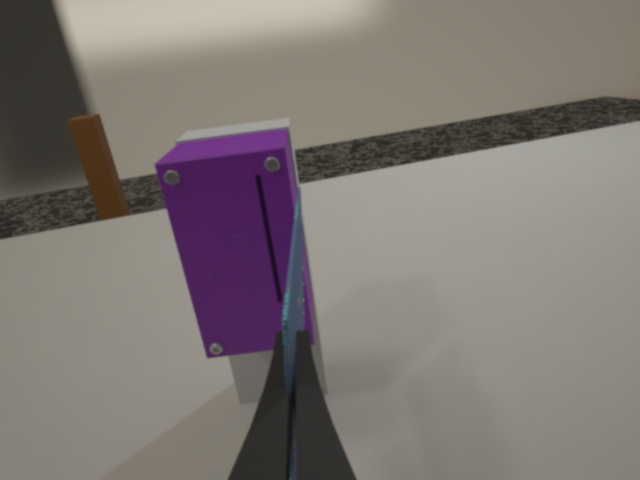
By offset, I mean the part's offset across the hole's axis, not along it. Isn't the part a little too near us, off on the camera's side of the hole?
No

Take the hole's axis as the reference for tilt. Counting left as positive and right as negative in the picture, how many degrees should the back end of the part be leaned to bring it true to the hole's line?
-2°

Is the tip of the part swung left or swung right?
It's swung right.

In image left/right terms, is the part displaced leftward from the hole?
No

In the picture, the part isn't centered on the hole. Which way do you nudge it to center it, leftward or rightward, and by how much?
Leftward, 12.5 mm

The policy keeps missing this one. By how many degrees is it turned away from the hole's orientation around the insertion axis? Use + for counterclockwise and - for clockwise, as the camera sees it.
-6°

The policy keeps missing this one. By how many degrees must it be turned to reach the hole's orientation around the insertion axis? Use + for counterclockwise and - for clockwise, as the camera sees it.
6°

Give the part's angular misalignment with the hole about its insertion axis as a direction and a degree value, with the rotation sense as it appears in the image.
clockwise 6 deg
